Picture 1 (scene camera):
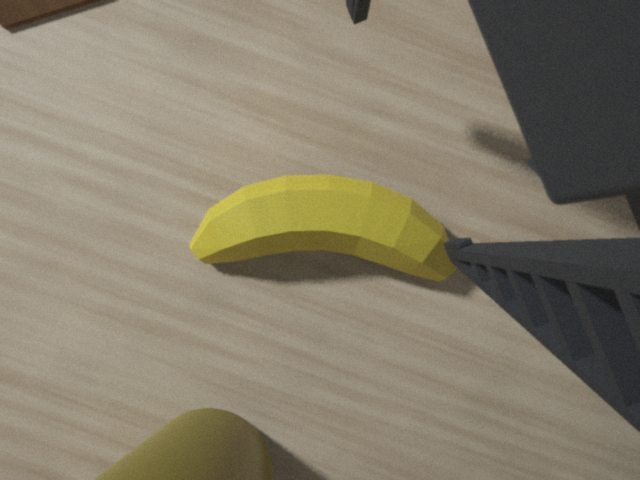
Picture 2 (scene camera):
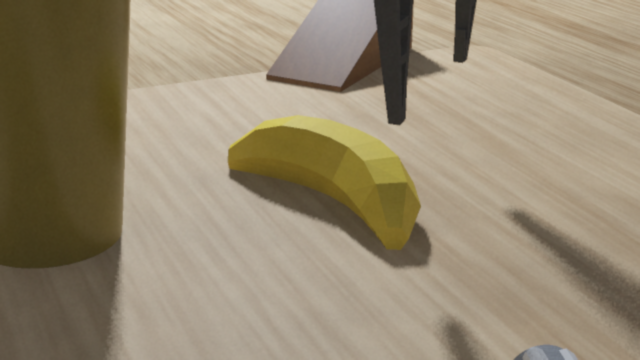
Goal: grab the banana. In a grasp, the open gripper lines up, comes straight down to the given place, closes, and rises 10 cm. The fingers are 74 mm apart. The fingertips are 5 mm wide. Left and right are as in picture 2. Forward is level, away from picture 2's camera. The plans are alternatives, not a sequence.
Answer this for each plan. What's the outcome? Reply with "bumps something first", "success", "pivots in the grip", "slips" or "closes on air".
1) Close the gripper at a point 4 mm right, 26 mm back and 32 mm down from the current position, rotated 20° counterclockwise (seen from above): closes on air
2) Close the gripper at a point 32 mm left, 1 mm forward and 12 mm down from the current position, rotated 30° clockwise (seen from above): closes on air
